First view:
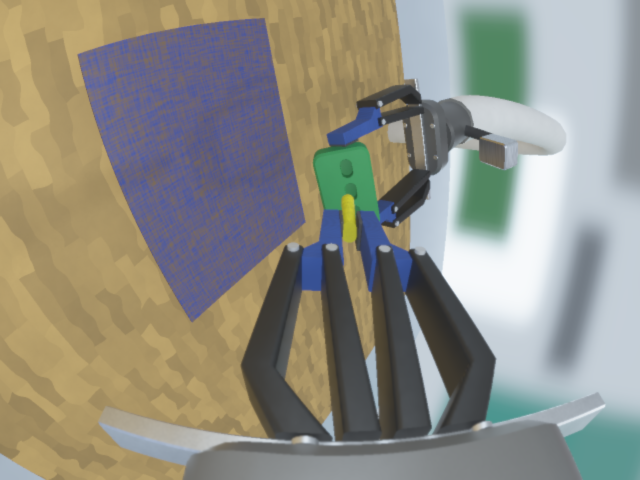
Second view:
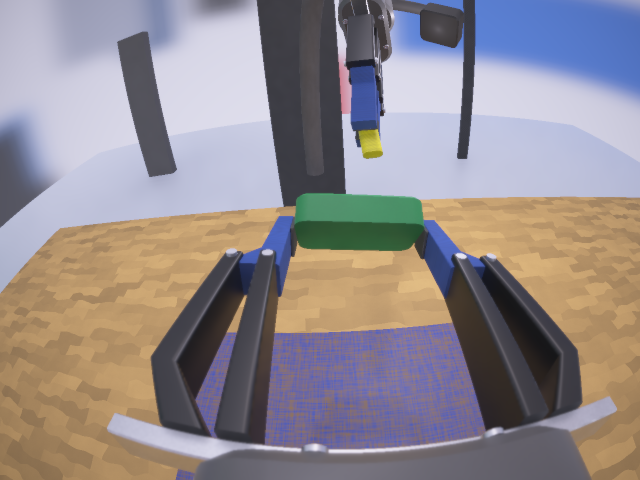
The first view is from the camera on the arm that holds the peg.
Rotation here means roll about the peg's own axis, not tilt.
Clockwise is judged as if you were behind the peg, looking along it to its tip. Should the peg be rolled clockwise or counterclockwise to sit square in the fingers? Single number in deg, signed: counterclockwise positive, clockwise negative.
-5
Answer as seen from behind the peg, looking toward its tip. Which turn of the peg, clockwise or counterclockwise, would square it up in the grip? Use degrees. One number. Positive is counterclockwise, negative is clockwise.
-5
